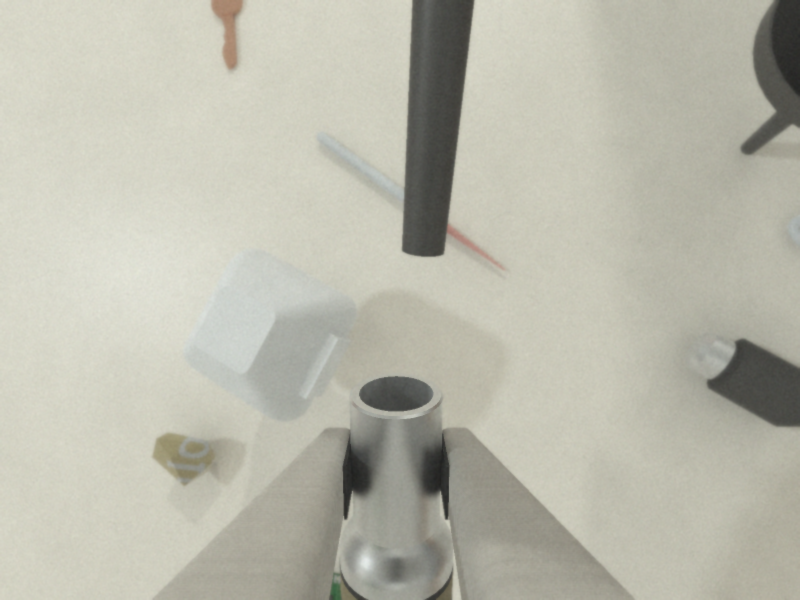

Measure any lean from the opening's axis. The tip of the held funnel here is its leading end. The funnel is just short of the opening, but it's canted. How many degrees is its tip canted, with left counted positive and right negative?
+4°
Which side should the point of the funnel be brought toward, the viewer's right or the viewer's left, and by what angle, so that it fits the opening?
The viewer's right, 4°
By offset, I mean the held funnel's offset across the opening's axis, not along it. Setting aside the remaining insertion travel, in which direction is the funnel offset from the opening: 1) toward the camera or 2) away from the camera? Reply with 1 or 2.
1
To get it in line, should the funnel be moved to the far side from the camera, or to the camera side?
To the far side from the camera, 4.7 mm.
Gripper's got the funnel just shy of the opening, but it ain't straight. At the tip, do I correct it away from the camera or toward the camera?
Toward
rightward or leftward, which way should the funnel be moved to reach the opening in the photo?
leftward
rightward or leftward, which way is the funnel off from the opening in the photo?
rightward
